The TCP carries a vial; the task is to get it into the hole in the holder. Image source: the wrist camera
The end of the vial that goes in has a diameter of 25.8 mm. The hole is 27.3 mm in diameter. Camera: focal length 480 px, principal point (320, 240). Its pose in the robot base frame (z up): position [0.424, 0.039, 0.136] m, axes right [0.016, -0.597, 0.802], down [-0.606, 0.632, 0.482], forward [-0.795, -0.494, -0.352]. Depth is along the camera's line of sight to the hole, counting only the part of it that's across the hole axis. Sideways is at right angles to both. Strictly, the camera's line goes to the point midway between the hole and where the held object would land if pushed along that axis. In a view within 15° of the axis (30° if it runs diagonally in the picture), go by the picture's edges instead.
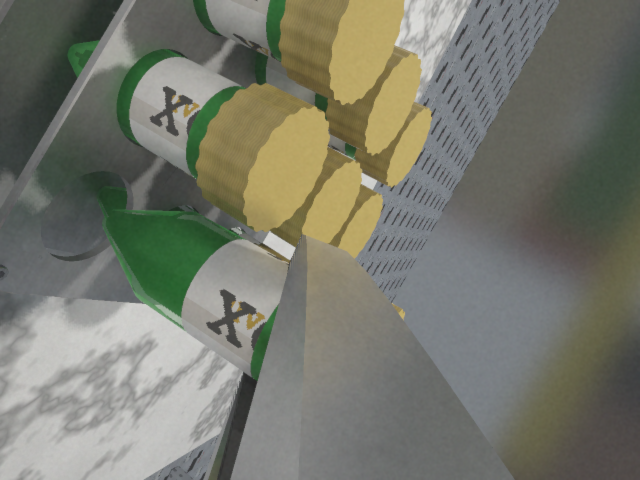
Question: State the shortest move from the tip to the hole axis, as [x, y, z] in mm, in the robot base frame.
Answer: [0.9, 3.1, 0.0]

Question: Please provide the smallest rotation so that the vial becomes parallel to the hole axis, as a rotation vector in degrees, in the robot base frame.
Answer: [-2, -3, 0]

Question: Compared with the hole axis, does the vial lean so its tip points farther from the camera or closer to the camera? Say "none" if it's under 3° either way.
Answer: none

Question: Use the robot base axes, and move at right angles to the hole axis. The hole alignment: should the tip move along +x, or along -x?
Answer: +x

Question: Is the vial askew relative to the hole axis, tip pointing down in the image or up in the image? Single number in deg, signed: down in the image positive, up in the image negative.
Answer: 3

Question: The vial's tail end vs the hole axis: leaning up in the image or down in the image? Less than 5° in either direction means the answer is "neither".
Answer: neither

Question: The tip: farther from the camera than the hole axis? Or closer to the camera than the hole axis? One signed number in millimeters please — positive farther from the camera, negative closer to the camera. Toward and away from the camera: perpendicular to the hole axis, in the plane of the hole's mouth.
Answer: 1.8

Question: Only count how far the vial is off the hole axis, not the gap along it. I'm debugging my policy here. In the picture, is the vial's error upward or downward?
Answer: Upward

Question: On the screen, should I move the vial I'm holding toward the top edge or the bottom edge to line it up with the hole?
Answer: bottom
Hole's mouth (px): (90, 217)
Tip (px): (112, 220)
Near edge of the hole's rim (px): (57, 193)
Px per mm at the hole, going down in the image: 3.8
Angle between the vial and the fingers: 61°
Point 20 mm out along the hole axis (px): (140, 254)
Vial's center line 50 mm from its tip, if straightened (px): (251, 320)
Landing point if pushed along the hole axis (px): (101, 212)
